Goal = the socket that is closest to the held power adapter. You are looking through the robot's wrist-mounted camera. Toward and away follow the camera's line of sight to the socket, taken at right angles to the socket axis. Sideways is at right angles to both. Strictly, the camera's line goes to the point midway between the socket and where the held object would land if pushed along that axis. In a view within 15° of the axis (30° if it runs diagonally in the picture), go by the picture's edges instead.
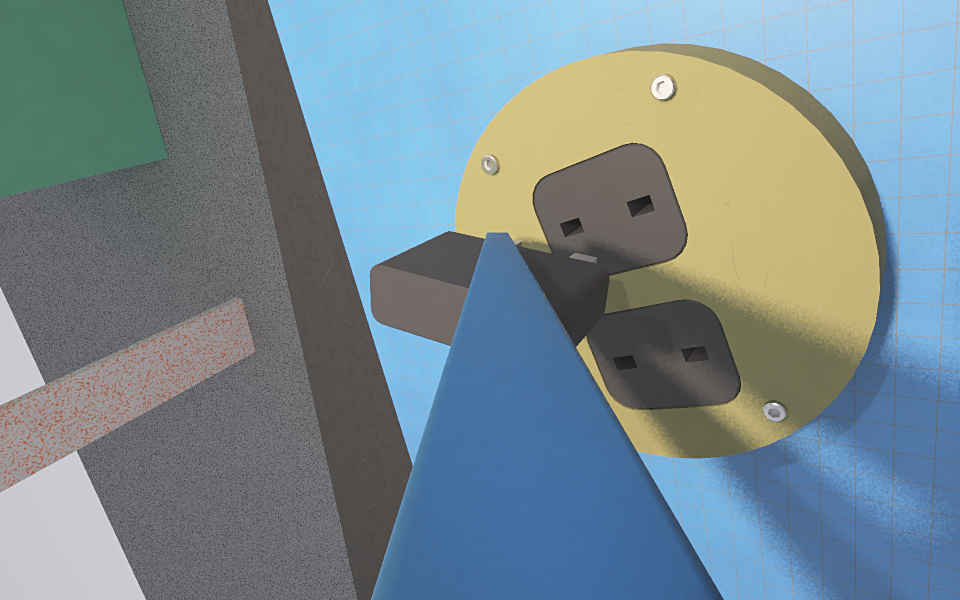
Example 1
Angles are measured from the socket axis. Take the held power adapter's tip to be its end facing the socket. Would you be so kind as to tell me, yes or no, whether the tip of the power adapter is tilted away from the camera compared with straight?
Yes
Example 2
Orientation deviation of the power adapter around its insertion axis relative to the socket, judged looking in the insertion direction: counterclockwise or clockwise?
clockwise
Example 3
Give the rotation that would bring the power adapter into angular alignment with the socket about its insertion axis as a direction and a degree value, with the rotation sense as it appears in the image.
anticlockwise 28 deg
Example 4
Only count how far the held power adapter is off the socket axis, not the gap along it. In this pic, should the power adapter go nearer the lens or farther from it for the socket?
Nearer
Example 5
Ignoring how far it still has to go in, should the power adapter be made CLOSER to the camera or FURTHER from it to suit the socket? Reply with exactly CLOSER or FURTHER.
CLOSER
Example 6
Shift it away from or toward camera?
Toward
